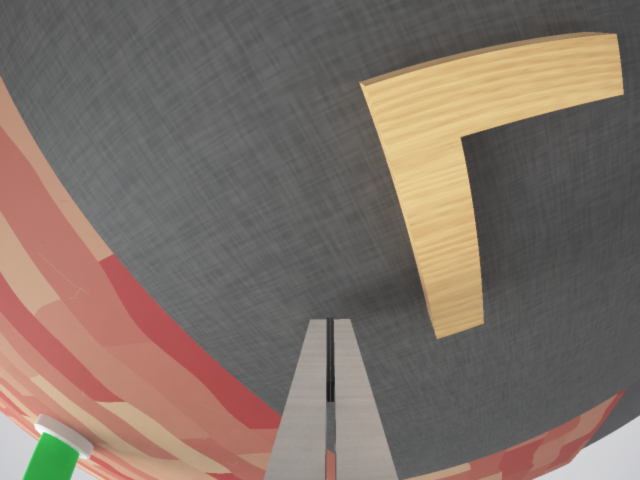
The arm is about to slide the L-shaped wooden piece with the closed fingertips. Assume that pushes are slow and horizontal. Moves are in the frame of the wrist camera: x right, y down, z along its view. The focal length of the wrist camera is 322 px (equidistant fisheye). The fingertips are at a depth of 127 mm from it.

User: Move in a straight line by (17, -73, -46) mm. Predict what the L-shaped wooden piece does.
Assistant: It slides, and turns clockwise by about 10° (seen from above).

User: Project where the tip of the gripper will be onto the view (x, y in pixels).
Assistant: (396, 104)

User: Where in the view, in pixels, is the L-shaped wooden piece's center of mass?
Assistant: (480, 162)
